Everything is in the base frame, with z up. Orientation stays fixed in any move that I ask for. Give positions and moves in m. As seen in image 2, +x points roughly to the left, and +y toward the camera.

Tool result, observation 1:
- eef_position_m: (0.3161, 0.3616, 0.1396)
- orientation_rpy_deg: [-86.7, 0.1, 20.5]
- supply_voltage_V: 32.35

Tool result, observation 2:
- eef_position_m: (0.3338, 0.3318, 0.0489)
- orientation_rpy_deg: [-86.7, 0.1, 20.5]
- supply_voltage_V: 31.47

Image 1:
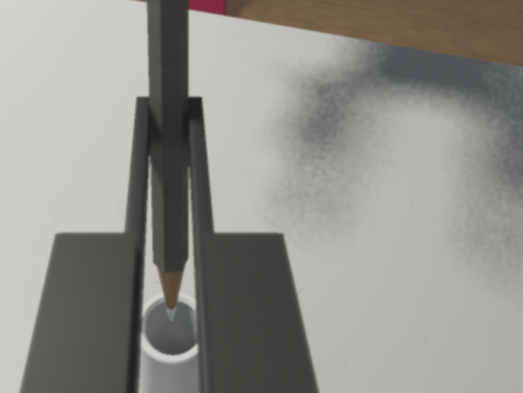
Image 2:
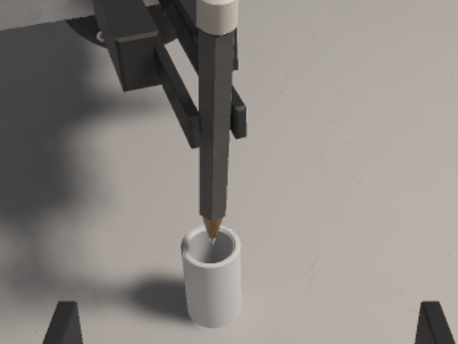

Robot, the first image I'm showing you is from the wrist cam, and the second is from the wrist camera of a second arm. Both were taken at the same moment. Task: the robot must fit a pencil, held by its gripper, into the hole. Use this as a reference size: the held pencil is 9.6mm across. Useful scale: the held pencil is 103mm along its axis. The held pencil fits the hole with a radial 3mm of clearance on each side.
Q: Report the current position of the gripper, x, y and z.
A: (0.3338, 0.3318, 0.0489)
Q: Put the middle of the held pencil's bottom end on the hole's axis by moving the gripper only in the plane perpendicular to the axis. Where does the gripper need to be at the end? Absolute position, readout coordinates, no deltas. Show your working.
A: Now at (0.3338, 0.3318, 0.0489)
Move by (0.0007, -0.0004, 0.0000)
x: 0.3338 + 0.0007 = 0.3345
y: 0.3318 - 0.0004 = 0.3314
z: 0.0489 + 0.0000 = 0.0489
=> (0.3345, 0.3314, 0.0489)
